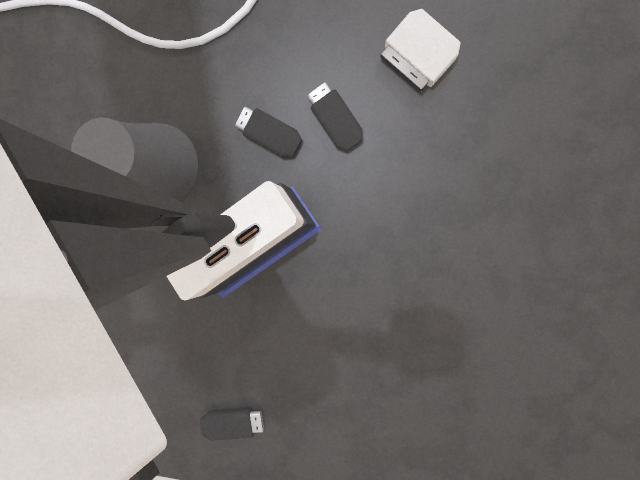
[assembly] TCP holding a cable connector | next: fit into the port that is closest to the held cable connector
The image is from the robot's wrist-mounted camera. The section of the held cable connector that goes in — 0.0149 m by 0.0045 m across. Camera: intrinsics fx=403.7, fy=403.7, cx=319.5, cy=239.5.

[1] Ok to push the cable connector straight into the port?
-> No. Tilt the cable connector's tail end 2 degrees toward the top of the picture and 6 degrees to the near side, pivoting on its leading end. Shift the cable connector 1.2 mm toward the bottom of the picture and 4.4 mm to the near side. Then slide it straight in.

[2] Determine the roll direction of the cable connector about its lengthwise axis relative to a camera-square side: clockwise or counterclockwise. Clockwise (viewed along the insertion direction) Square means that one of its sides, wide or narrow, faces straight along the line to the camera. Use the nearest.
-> counterclockwise
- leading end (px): (225, 231)
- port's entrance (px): (247, 234)
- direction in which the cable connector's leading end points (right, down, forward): [0.26, -0.03, 0.97]
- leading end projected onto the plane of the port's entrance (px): (240, 232)
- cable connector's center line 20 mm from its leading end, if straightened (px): (208, 230)
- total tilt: 6 degrees
